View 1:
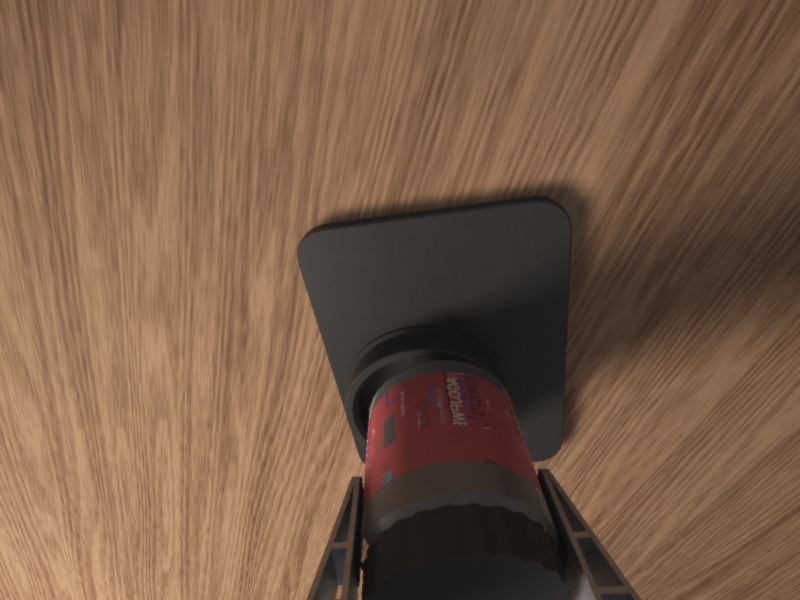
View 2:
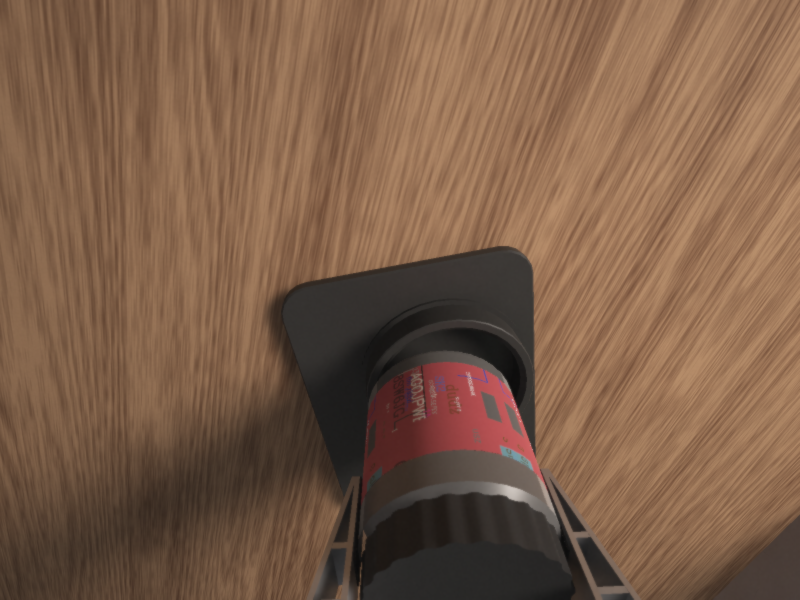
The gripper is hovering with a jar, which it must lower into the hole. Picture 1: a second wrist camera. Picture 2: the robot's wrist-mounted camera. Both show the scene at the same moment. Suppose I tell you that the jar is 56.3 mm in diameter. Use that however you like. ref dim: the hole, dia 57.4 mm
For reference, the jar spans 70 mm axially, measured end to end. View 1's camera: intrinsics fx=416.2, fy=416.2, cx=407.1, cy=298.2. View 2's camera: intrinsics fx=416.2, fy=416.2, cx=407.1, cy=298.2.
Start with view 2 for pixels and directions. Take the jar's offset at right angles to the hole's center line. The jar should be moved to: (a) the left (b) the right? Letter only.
b
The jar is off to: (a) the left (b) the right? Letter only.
a
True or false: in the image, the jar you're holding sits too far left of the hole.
True
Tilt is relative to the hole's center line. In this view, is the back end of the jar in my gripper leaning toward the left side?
Yes
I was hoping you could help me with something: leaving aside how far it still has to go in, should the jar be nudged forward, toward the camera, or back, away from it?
forward
